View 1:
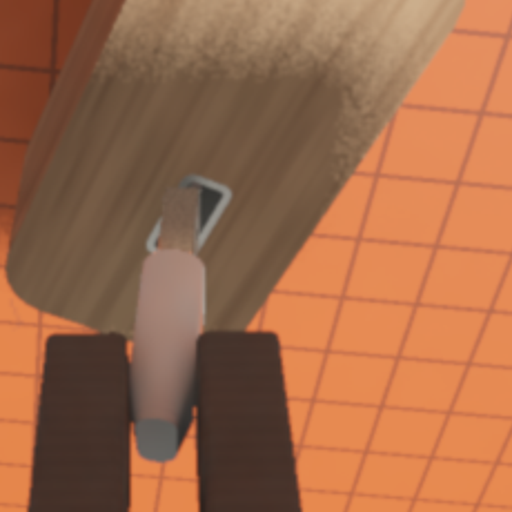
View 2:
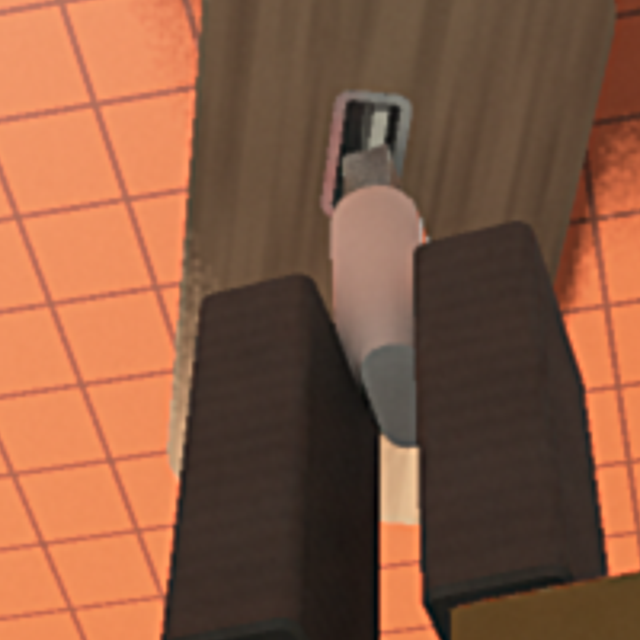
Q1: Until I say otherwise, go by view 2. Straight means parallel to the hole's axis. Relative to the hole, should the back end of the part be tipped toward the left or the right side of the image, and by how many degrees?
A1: Toward the left side, 1.8 degrees
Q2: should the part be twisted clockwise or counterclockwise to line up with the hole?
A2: clockwise
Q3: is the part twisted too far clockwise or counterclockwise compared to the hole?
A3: counterclockwise
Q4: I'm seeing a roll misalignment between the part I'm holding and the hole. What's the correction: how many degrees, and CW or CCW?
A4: 24.8° CW
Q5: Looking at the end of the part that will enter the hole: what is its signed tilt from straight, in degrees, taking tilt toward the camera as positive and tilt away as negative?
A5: -10.5°
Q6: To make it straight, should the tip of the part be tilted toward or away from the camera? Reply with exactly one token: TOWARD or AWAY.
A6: TOWARD
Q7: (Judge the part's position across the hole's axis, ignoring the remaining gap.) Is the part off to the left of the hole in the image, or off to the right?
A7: It's off to the right.
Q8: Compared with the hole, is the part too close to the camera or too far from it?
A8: Too far
